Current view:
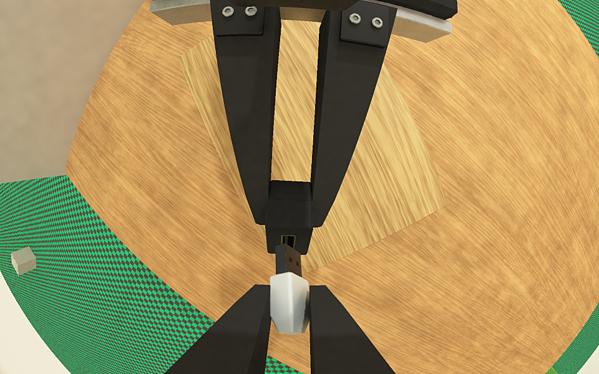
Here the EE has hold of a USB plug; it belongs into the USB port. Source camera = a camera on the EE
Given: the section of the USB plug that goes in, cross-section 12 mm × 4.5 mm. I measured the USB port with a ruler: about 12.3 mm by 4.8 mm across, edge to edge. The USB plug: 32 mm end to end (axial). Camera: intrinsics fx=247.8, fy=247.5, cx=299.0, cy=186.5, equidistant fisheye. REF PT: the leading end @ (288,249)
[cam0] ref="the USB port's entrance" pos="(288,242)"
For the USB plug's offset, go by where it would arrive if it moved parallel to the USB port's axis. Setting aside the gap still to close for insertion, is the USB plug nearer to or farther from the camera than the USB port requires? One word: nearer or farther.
nearer
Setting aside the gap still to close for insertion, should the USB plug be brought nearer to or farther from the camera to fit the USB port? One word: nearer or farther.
farther
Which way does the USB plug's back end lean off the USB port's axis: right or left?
right
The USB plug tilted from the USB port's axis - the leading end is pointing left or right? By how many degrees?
4° left
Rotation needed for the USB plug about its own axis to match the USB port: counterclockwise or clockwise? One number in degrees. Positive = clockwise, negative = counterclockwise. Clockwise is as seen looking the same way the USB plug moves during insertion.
33
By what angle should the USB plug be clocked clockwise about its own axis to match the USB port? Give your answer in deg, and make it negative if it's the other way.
33
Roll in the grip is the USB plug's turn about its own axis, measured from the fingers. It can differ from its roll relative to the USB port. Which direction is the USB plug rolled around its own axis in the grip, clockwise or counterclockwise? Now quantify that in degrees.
28° counterclockwise
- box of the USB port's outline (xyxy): [282, 235, 294, 248]
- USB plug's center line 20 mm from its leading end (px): (290,299)
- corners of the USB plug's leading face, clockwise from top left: (275,245), (285,242), (300,253), (291,255)
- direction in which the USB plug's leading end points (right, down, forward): [-0.06, -0.78, 0.63]
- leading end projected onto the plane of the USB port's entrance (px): (288,234)
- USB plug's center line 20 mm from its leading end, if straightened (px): (286,299)
